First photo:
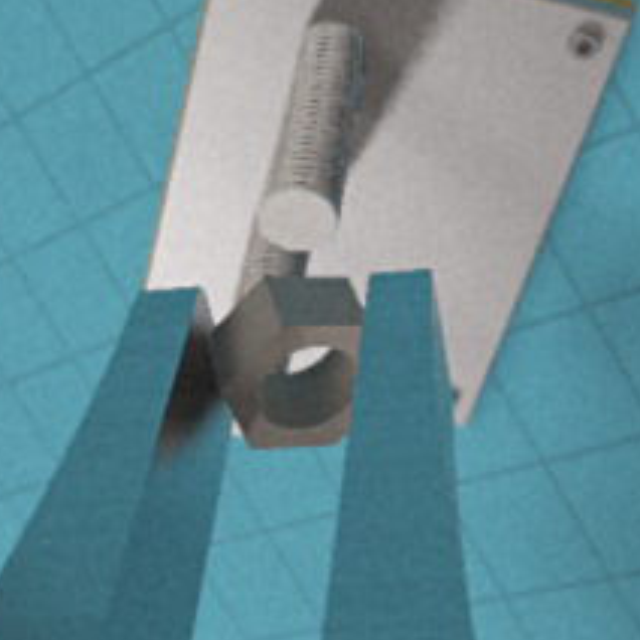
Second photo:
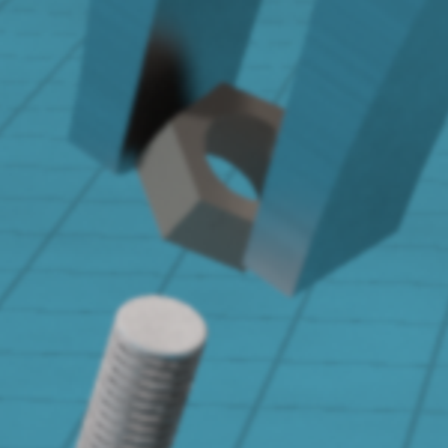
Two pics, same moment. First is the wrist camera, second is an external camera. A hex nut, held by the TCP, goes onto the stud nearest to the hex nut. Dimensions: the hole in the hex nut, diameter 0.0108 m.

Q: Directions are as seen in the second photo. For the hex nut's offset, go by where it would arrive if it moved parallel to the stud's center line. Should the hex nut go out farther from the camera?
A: Yes
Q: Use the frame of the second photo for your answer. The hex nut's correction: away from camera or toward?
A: Away from the camera.
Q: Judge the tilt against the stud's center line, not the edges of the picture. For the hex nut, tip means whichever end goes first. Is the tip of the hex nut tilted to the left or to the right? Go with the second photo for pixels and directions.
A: The tip is tilted to the left.
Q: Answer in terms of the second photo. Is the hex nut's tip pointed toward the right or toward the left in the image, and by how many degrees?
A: Toward the left, 17°
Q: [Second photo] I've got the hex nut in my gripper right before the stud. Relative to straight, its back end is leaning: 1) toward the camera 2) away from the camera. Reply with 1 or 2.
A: 1
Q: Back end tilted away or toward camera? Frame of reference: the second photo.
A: toward
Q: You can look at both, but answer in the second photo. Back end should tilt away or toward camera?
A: away
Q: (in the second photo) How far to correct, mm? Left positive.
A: 1.0 mm
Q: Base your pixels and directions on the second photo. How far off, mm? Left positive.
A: -1.0 mm
